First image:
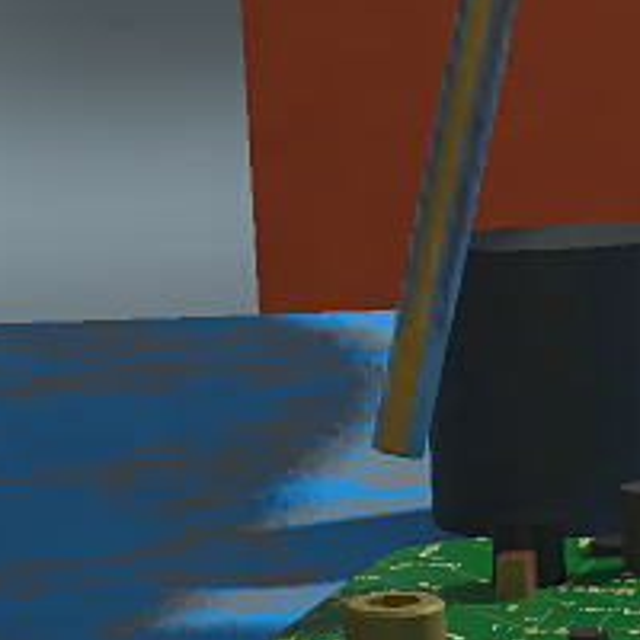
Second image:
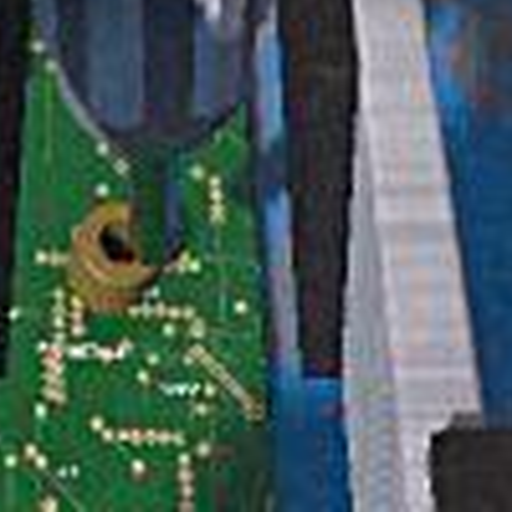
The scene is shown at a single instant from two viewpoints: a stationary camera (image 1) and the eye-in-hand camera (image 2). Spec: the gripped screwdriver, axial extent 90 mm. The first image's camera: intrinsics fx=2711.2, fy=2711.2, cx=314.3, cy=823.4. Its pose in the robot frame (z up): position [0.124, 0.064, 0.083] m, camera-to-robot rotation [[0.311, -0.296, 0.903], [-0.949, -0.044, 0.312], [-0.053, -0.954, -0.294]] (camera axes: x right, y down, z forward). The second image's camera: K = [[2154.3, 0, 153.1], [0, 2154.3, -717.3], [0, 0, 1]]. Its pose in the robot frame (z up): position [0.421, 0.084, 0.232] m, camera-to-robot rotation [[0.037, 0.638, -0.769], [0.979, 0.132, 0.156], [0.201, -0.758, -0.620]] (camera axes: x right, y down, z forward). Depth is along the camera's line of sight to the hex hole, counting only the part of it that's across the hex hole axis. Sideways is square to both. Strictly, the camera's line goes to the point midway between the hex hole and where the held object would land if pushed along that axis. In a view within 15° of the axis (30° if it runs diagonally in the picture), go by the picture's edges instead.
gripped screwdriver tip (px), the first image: (396, 454)
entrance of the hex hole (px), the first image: (393, 601)
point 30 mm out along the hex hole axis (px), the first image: (375, 207)
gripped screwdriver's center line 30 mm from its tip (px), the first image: (474, 66)
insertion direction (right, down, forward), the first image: [0.05, 0.95, 0.29]
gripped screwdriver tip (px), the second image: (153, 244)
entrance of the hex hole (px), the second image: (120, 241)
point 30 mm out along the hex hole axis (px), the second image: (187, 72)
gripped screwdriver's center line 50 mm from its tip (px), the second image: (154, 20)
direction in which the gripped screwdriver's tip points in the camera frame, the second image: [0.00, 0.66, 0.75]
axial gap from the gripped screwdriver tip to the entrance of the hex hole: 11 mm
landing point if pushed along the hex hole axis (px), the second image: (131, 299)
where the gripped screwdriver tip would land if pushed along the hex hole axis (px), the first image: (402, 586)
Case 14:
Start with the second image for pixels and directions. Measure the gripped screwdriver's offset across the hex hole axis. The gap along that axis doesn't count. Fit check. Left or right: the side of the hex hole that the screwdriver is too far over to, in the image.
Right
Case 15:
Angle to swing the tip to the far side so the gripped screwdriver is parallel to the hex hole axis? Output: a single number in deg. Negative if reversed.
-13.1
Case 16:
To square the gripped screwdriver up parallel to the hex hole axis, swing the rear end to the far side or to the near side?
far side
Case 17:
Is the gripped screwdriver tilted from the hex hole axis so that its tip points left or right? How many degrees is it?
right, 7.2 degrees
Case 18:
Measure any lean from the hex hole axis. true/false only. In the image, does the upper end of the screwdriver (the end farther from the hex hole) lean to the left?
true
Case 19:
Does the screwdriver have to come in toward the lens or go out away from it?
out
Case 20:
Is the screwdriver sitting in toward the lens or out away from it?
in
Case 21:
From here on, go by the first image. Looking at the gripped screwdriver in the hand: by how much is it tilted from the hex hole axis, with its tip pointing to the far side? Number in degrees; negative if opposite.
-5.4
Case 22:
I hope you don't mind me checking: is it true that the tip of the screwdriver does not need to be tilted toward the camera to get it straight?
Yes
